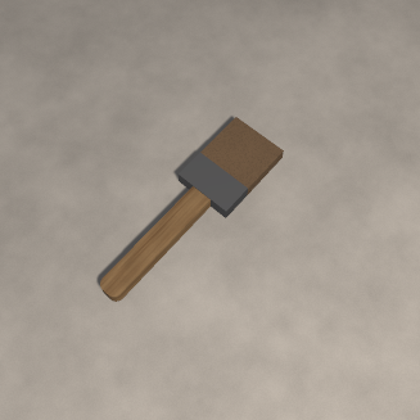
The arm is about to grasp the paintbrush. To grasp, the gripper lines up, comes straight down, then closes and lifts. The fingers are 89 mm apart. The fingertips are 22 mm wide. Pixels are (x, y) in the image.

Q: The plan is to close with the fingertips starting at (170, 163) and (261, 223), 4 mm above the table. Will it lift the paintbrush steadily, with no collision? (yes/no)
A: yes
